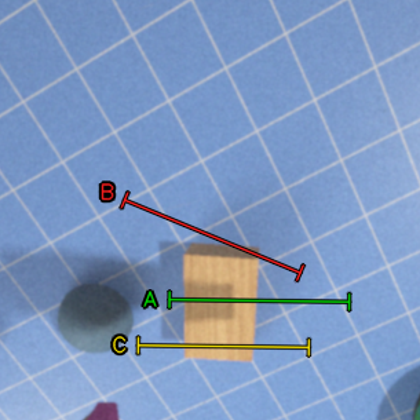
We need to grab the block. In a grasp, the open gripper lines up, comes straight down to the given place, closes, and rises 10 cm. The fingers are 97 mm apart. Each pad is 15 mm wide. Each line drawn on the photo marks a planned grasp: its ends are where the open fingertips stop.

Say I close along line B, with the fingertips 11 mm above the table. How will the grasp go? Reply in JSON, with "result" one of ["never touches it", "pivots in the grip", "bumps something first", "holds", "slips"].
{"result": "slips"}
